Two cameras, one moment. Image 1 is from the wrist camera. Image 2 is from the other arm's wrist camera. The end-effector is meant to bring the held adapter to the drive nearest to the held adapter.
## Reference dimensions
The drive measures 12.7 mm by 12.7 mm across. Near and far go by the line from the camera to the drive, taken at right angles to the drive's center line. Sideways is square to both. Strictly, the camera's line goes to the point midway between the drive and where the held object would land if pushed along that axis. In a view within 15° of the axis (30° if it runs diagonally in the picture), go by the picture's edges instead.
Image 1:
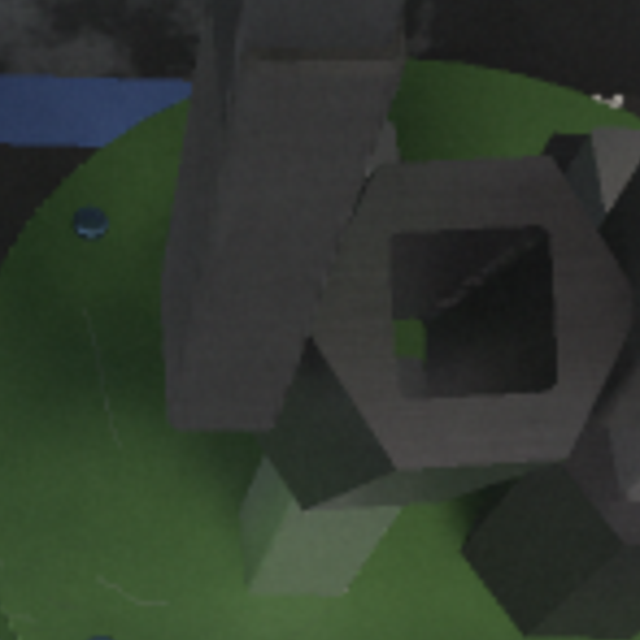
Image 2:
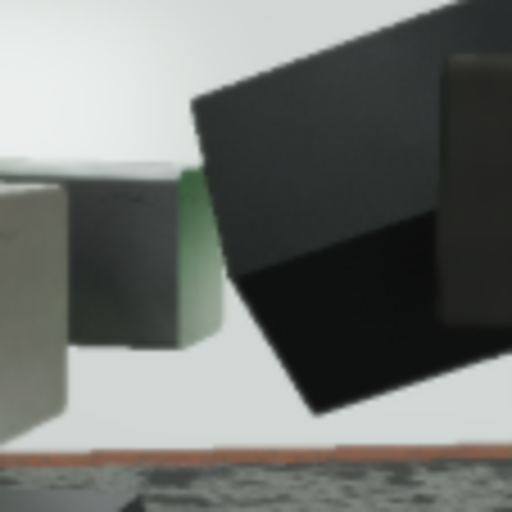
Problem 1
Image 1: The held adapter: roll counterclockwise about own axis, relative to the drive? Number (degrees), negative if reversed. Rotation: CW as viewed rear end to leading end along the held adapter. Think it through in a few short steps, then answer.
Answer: Across its leading end, its midline runs from [355, 267] to [370, 507]
Matched to the drive, that would run from [366, 267] to [359, 507]
So it's rolled about 5° counterclockwise
Answer: 5

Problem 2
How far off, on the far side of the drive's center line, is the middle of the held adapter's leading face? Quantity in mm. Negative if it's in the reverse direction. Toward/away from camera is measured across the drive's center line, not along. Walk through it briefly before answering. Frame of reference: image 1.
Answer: Image 1: leading end at [362, 387], drive at [369, 408]
Image 2: leading end at [271, 245], drive at [202, 254]
Let g be the gap along the axis, d the offset away from image 1's camera, and s the offset to the right in image 1
s ≈ -1.6 mm
In image 1 it looks 1.4 mm out along the axis: 0.6 g + 0.8 d + 0.01 s = 1.4
In image 2 it looks 4.9 mm out along the axis: 0.97 g - 0.1 d - 0.23 s = 4.9
Solving: g = 4.5 mm, d = -1.6 mm
Answer: -1.6

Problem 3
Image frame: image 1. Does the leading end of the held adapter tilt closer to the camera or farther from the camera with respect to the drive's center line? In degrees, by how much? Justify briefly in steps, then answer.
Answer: Leading end at [362, 387]
20 mm back along its center line: [443, 333]
If it were straight, that would be at [434, 251]
The difference has a component of 58.2 px closer to the camera
At about 9.65 px/mm, that's 58.2 / 9.65 = 6.0 mm
Its rear end leans asin(6.0 / 20) = 17° that way, so its leading end points farther from the camera
Answer: 17° farther

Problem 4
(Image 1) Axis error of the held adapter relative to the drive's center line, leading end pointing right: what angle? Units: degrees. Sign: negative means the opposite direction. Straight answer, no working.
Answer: -11

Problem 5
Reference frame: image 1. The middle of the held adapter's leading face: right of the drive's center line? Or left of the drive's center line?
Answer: left

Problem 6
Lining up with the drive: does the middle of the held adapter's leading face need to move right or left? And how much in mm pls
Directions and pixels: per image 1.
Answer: 1.6 mm right

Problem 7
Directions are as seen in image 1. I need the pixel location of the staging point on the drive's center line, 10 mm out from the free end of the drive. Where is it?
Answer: [401, 349]

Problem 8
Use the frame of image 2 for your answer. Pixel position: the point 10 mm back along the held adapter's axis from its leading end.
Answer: [398, 201]

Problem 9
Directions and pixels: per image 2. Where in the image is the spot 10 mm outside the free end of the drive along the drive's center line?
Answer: [339, 259]

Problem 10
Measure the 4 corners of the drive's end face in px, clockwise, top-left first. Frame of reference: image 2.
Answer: [179, 169], [224, 163], [223, 329], [178, 353]

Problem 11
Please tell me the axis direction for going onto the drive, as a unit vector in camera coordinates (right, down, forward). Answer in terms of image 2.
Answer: [-0.99, -0.04, 0.10]

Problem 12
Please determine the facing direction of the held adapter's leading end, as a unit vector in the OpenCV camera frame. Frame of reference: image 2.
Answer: [-0.93, 0.31, 0.17]

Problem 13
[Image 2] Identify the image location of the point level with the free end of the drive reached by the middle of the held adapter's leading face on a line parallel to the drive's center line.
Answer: [210, 243]

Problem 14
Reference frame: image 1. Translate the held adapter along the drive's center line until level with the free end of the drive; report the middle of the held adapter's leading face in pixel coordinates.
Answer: [349, 413]
